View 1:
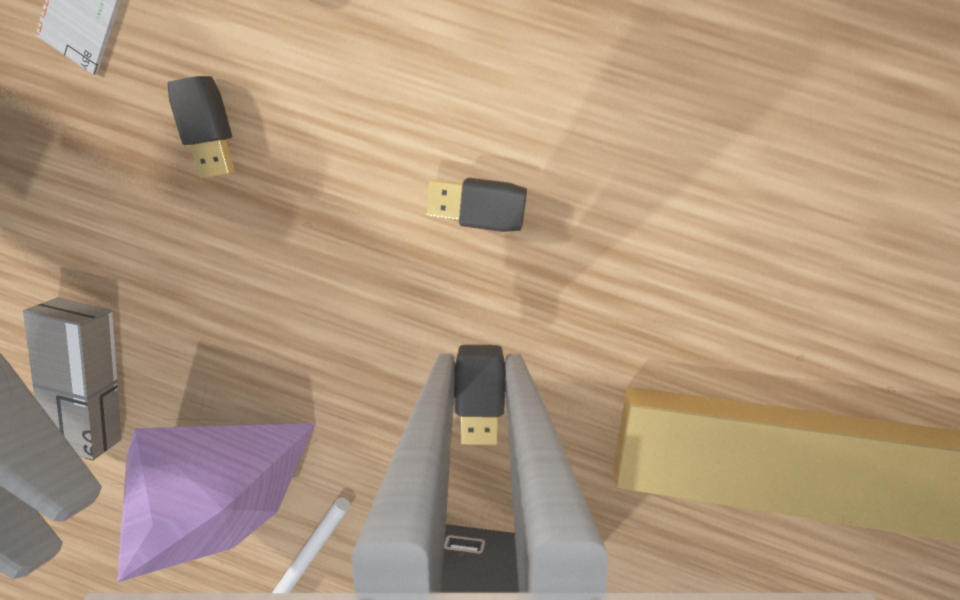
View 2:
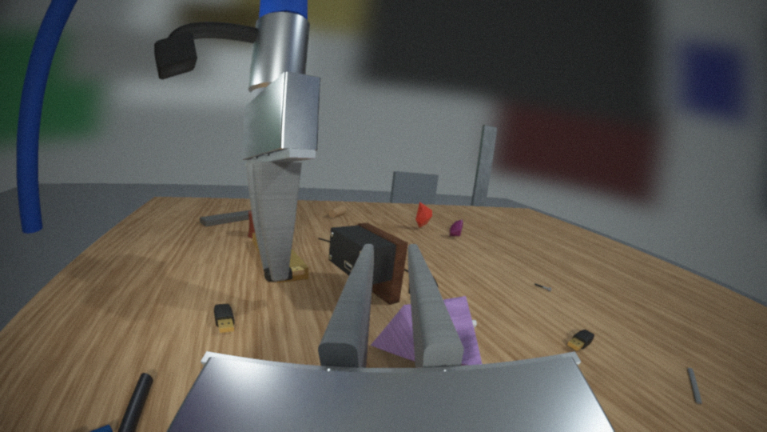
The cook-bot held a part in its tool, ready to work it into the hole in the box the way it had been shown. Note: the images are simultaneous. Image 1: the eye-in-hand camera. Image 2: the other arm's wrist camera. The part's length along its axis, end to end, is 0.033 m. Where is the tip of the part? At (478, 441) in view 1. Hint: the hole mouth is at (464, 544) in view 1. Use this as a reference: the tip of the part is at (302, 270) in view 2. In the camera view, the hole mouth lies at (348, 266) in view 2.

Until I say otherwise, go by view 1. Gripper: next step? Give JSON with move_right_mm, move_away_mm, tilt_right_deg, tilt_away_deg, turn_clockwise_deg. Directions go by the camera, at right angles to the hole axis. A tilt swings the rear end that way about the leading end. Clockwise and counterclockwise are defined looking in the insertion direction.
{"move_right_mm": -5.0, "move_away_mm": 1.7, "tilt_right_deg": -1, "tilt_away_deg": -1, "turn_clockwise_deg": 10}
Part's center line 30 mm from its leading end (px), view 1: (480, 359)
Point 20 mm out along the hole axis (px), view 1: (464, 498)
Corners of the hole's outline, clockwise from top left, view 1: (449, 537), (482, 541), (480, 551), (446, 547)
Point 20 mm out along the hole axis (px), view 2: (329, 269)
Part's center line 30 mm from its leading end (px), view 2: (269, 274)
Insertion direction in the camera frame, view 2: [0.78, -0.05, 0.62]
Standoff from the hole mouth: 45 mm
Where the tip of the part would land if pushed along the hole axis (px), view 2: (345, 263)
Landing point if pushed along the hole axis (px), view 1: (478, 547)
